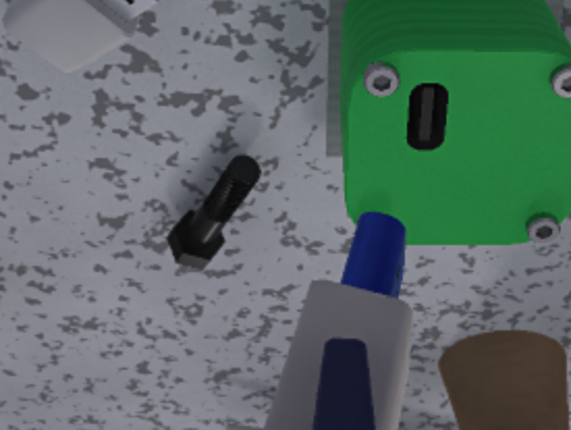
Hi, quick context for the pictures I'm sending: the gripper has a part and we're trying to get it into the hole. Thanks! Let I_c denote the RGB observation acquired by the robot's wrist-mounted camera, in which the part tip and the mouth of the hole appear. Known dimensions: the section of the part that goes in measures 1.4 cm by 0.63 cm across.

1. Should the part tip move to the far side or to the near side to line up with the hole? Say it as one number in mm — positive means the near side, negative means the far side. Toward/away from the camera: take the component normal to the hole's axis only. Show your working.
Tip at (381, 245), hole at (427, 117)
Gap along the axis ≈ 33.0 mm
Pushed straight in, it lands at (365, 94)
Its miss has a component of 31.4 px to the near side
Scale that way ≈ 4.74 px/mm
Offset = 31.4 / 4.74 = 6.6 mm
Final answer: -6.6

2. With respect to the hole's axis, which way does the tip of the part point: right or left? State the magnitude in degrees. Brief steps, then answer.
Tip at (381, 245)
10 mm back along its center line: (363, 316)
If it were straight, that would be at (388, 310)
The difference has a component of 26.2 px left
At about 8.27 px/mm, that's 26.2 / 8.27 = 3.2 mm
Its rear end leans asin(3.2 / 10) = 19° that way, so its tip points right
Final answer: right, 19 degrees

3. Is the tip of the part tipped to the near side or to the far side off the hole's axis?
near side

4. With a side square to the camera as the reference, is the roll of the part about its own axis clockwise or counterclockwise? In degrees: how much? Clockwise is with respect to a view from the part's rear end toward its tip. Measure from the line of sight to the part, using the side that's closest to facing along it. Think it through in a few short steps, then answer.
Across its tip, its midline runs from (358, 239) to (405, 250)
Square to the camera, that would run from (358, 237) to (405, 252)
So it's rolled about 7° counterclockwise
Final answer: counterclockwise, 7 degrees

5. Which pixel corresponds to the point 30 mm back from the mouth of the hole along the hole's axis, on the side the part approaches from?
(457, 254)

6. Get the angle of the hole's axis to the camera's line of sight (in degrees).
38 degrees
